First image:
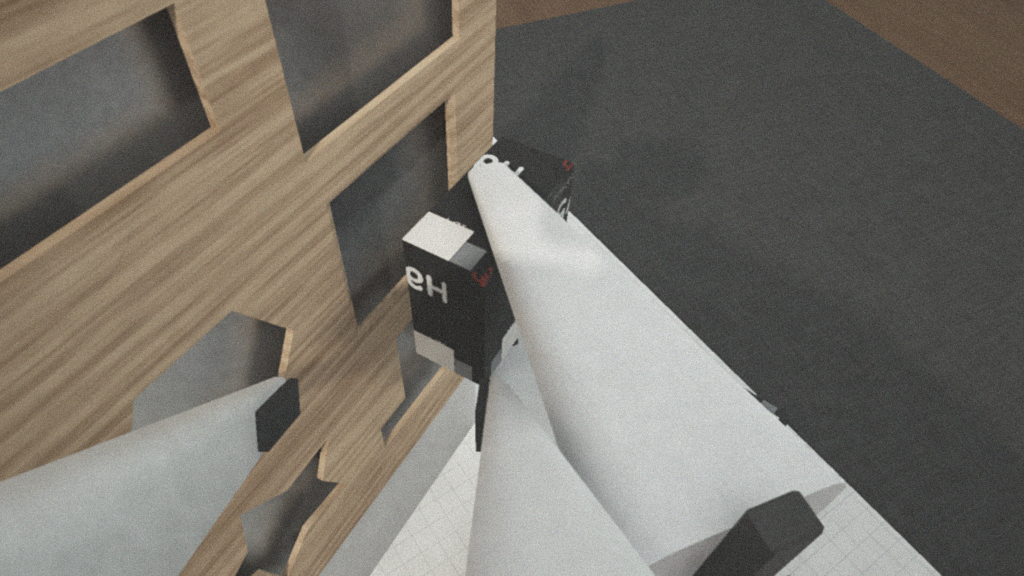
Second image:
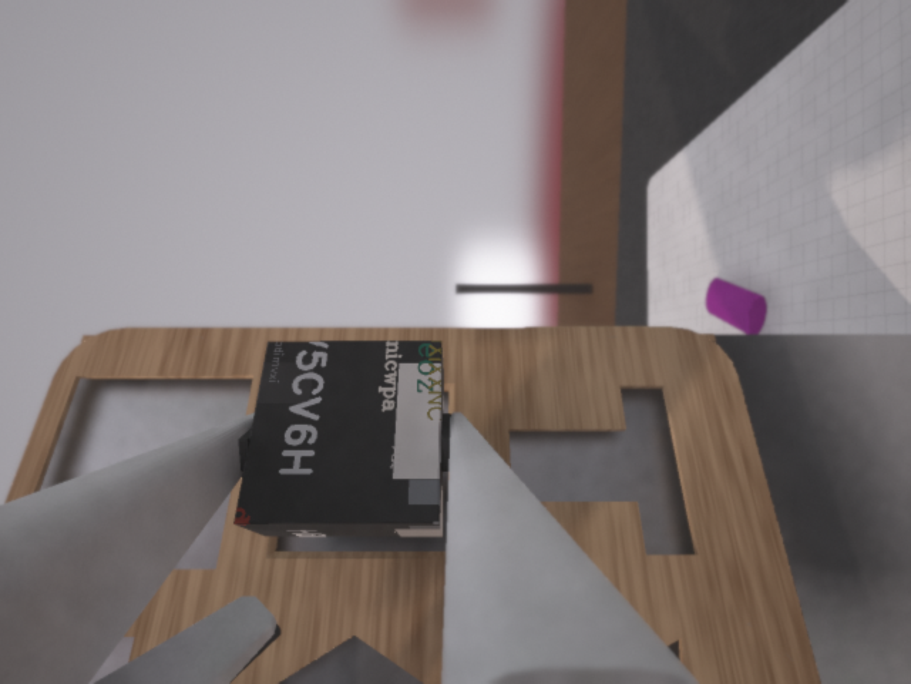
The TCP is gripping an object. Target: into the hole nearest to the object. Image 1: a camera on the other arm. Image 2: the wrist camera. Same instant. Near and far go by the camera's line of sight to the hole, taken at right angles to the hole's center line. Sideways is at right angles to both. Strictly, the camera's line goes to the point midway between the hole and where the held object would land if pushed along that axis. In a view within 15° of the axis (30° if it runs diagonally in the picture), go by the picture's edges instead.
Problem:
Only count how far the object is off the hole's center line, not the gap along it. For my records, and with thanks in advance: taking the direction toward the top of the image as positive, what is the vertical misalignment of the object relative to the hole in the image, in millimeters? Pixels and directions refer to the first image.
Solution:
-1 mm

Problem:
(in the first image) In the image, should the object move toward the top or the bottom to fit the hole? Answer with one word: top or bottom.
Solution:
top

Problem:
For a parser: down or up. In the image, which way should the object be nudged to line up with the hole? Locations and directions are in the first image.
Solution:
up
